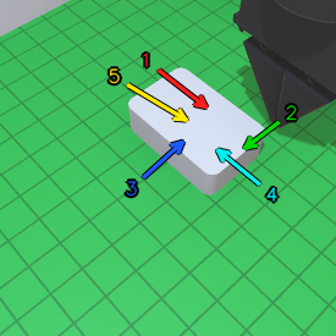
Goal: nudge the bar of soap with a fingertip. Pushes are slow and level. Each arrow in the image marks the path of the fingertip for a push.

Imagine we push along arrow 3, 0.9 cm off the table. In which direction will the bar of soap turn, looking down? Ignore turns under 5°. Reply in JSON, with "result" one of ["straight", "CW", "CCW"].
{"result": "straight"}
